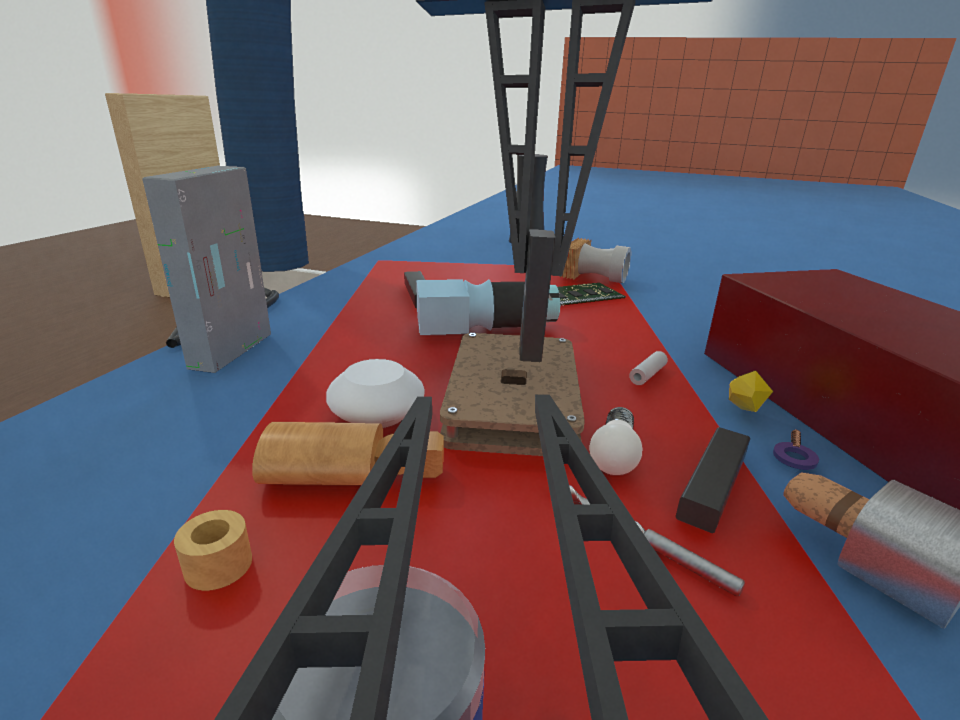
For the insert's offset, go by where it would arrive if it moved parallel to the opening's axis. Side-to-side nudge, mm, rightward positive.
-7.0 mm

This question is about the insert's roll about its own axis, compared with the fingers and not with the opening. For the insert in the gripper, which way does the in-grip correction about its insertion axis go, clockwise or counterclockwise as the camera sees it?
clockwise

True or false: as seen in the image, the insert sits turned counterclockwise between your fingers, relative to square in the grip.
True
